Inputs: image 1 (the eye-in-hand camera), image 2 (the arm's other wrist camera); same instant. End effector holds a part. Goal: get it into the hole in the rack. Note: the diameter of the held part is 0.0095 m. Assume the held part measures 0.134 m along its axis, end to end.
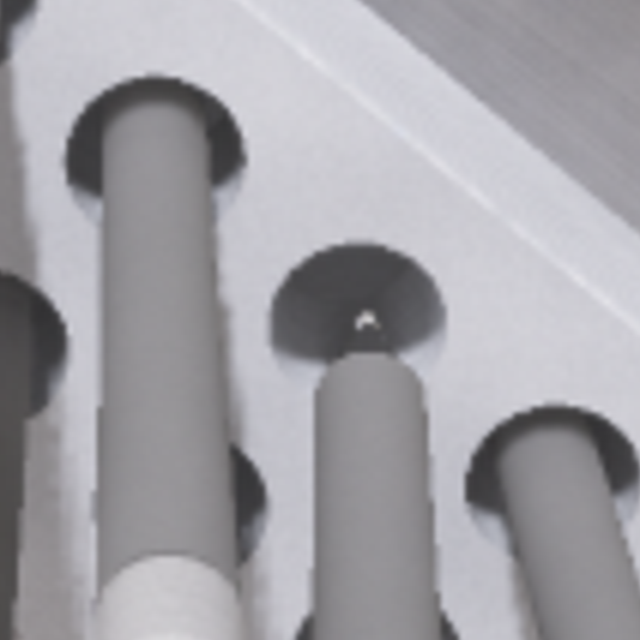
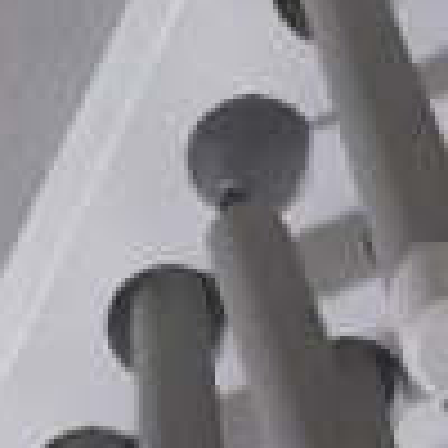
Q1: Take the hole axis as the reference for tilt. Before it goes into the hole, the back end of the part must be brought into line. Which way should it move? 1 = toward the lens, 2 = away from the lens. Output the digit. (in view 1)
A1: 1
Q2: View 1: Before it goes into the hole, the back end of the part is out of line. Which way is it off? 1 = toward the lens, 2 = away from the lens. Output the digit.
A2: 2
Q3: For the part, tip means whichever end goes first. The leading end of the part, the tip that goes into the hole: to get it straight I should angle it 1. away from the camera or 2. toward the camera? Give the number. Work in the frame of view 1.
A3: 1
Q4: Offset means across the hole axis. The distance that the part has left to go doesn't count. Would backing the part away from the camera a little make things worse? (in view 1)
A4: No
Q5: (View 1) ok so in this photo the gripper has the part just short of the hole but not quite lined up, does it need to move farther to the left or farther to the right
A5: farther to the left
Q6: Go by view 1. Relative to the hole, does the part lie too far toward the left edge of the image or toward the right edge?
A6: It lies too far toward the right edge.
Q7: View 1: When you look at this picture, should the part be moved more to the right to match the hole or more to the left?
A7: left
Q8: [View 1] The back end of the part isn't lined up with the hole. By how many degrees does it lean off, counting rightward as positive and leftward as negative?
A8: -4°
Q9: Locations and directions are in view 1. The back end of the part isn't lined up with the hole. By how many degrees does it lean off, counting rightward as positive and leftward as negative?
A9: -4°
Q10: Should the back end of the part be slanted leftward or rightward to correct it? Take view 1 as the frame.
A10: It should be slanted rightward.
